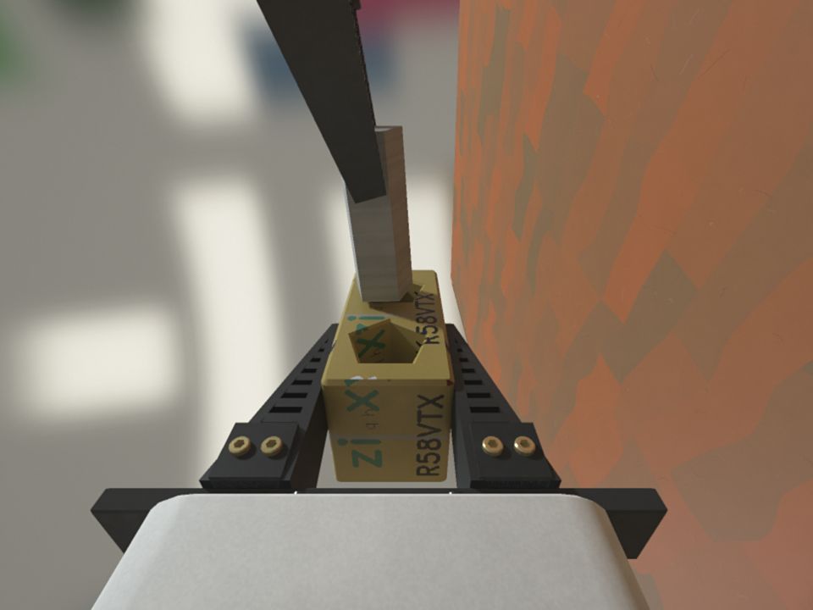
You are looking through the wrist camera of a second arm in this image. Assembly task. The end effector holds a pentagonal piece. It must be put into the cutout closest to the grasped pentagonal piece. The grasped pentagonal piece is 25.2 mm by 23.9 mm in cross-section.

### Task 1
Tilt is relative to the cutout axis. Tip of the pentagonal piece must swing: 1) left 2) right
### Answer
1
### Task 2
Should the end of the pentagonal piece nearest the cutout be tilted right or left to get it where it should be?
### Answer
left
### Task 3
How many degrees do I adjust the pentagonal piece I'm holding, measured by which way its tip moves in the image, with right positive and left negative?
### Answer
-4°
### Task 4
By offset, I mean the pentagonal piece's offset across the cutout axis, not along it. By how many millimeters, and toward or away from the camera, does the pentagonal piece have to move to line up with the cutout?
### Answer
6.2 mm away from the camera.
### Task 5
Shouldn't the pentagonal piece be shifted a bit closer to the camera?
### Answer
No
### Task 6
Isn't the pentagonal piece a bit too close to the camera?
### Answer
Yes
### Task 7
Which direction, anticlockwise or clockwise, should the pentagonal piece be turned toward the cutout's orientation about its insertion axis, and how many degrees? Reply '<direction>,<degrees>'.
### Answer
anticlockwise,4
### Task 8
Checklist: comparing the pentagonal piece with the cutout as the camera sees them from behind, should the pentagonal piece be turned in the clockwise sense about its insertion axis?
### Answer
No
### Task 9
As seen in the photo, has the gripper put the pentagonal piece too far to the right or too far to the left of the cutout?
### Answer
It has put it too far to the left.
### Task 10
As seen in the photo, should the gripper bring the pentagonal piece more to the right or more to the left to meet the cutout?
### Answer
It should bring it more to the right.
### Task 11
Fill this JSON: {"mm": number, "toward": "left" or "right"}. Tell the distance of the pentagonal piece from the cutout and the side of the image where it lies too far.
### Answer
{"mm": 3.9, "toward": "left"}
